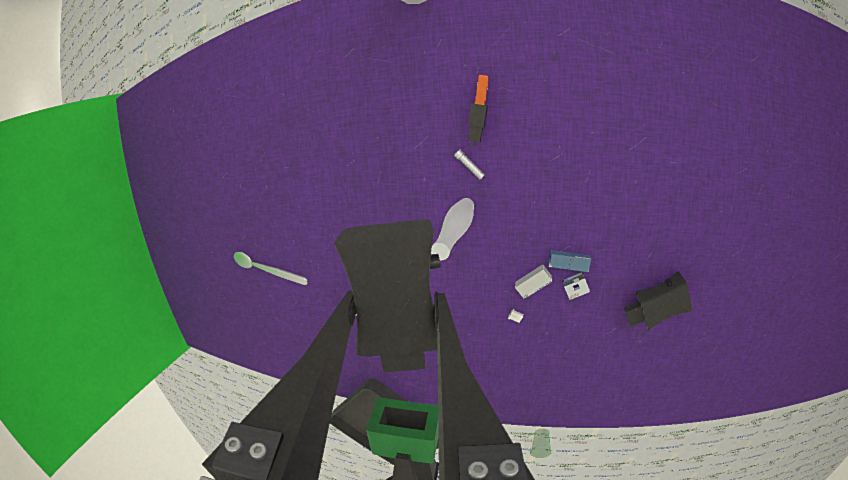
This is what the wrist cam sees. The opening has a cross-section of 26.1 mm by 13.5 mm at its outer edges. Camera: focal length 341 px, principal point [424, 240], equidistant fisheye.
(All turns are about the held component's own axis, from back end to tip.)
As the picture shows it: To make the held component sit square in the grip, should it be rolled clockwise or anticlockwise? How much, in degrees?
clockwise, 3.4°

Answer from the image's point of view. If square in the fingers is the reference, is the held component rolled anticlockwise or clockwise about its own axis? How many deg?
anticlockwise, 3.4°

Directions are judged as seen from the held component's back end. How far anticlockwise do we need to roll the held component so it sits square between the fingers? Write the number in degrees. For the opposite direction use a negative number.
-3.4

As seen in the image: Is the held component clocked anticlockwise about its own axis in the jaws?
yes
